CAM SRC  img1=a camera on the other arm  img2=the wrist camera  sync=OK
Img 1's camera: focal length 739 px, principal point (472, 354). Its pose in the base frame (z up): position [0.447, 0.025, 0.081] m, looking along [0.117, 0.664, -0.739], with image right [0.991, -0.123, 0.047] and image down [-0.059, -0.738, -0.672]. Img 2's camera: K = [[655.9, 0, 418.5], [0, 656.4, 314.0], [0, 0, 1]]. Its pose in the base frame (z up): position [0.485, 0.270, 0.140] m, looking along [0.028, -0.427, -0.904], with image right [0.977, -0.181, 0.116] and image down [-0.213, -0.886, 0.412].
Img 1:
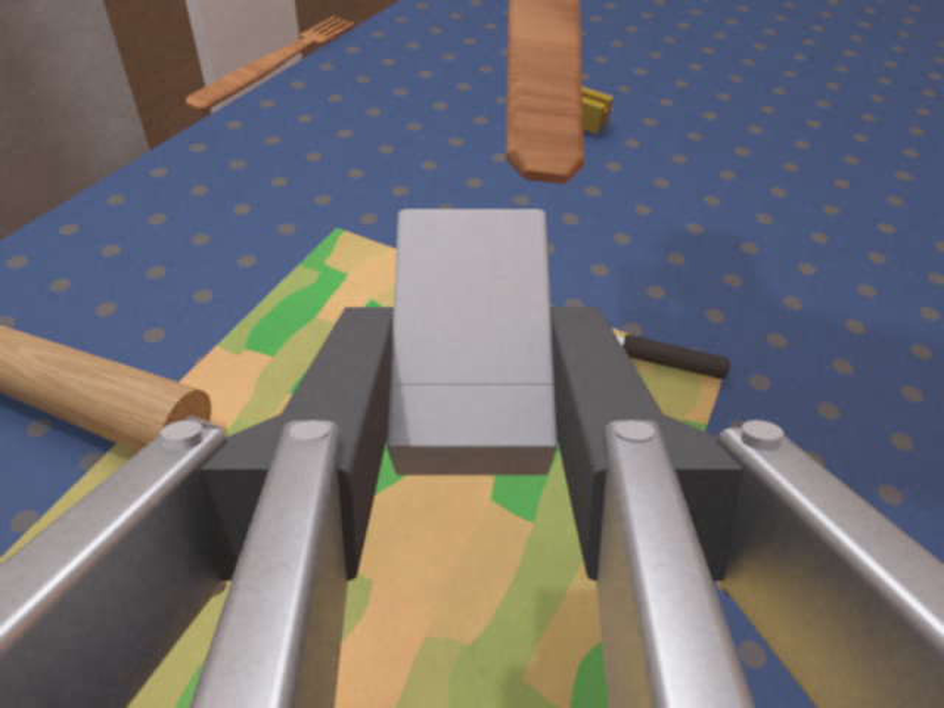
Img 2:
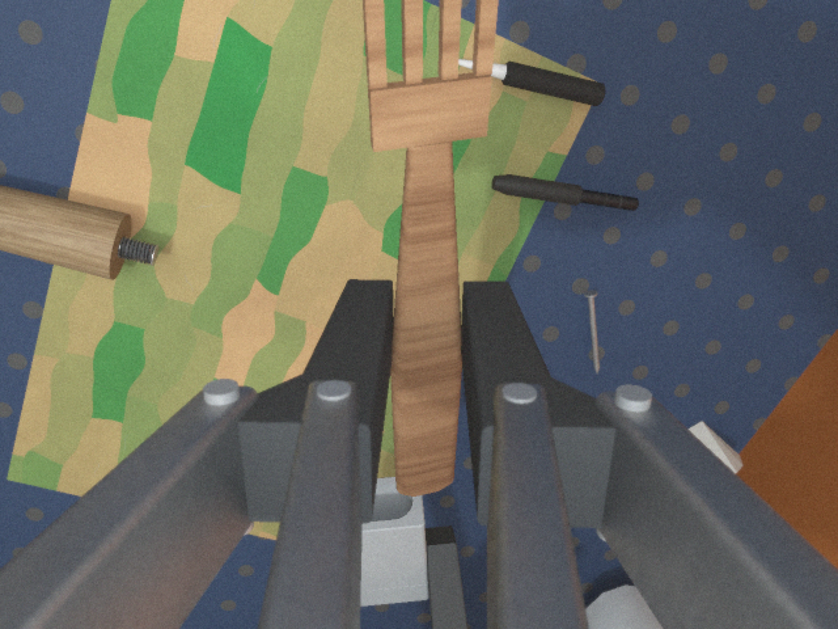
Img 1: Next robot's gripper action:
Swing the grasped fork handle's back end 2° left and 4° away from the camera, pivoting on its leading end. Roll it 10° clockwise, as seen from its back end. Move the grasped fork handle 15.0 mm left and 3.0 mm away from the camera. Then push it straight in.
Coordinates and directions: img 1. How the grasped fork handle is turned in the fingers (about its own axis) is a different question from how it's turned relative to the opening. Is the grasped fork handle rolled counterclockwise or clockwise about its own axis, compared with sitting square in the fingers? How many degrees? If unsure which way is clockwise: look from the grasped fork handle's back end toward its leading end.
Counterclockwise, 16°
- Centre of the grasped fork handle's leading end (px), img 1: (545, 177)
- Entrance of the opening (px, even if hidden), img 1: (472, 234)
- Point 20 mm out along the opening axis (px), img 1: (472, 155)
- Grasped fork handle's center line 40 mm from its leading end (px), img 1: (544, 24)
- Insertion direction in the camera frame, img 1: [0.00, 0.91, -0.42]
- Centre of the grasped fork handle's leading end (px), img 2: (424, 488)
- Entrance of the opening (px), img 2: (374, 503)
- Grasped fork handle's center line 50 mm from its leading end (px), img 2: (426, 375)
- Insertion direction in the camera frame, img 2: [0.04, 0.74, 0.67]
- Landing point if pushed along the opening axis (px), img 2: (426, 510)
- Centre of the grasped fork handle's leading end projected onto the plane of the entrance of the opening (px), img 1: (547, 223)
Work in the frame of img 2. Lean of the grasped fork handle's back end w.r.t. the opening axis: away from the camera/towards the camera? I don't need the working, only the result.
Towards
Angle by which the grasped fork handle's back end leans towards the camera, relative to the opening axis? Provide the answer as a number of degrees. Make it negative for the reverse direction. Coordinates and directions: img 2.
4
